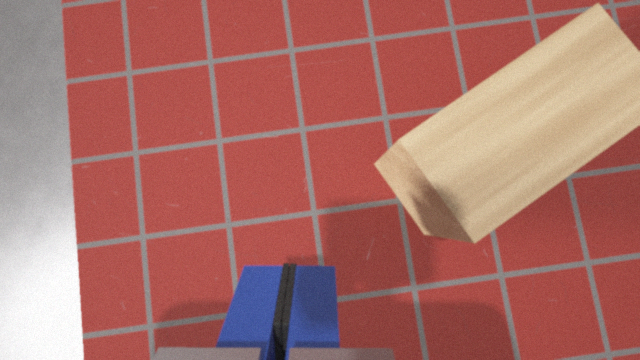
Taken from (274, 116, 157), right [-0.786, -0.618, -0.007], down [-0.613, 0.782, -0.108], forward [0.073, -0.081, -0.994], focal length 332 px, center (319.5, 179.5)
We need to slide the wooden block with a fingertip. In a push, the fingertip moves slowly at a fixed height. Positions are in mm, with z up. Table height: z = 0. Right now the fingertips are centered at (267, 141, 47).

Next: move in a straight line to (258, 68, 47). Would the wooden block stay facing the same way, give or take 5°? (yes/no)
no

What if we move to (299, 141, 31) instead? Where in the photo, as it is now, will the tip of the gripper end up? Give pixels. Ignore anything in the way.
(228, 227)

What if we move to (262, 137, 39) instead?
(313, 285)

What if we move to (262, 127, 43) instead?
(330, 265)

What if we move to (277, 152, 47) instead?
(246, 297)
